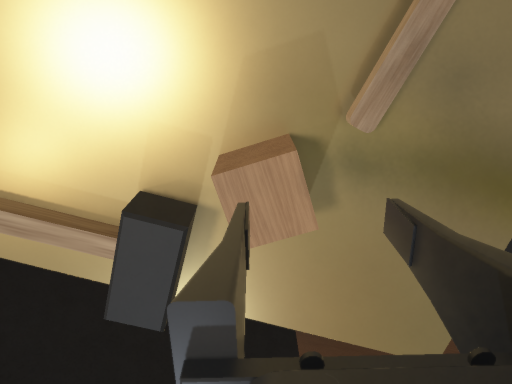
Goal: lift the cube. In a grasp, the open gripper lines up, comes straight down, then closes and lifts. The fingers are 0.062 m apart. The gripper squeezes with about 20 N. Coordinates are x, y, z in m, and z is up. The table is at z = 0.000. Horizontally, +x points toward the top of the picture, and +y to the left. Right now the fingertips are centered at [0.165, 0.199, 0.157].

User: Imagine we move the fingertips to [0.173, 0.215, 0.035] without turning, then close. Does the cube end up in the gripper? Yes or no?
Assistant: No

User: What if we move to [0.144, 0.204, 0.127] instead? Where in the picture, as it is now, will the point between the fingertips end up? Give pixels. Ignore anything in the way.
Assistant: [296, 230]

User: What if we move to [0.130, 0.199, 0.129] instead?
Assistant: [305, 253]

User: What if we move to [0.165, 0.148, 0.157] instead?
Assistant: [428, 217]

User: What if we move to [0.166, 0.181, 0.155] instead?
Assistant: [355, 212]
